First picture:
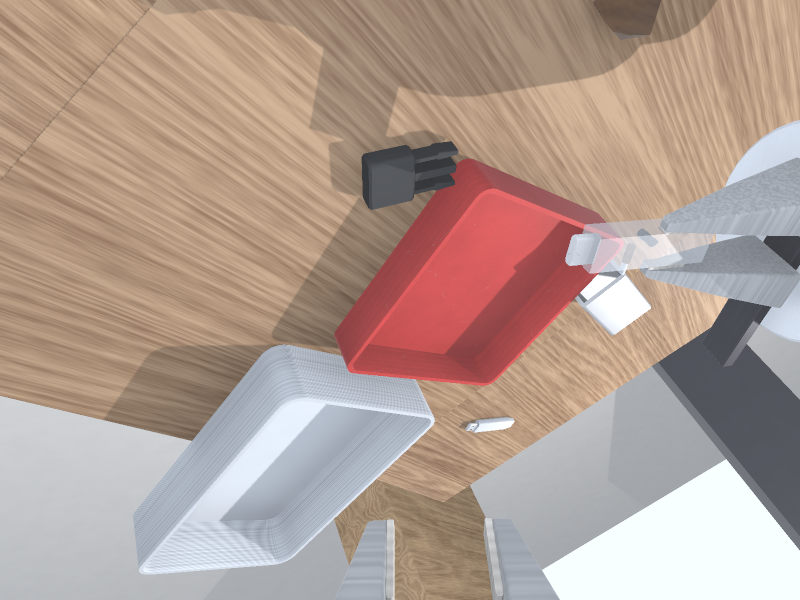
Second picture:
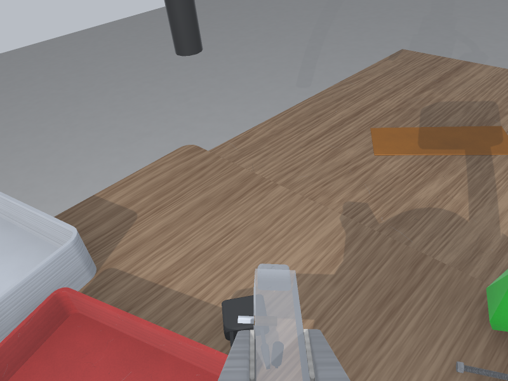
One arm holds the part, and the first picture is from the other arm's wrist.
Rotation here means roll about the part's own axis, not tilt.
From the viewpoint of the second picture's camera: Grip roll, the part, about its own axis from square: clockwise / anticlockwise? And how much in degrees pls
5° clockwise
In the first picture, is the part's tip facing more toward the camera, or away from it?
toward
